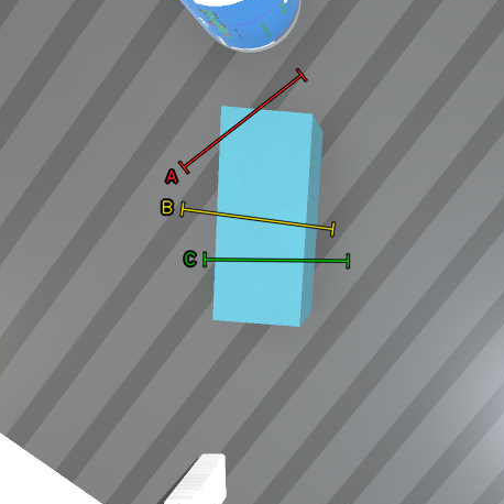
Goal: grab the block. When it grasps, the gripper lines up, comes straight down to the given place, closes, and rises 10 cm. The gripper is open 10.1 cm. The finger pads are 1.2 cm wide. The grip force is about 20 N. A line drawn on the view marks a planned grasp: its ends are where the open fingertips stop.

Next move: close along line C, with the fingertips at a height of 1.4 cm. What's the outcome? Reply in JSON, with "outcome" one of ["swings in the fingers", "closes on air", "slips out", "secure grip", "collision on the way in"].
{"outcome": "secure grip"}
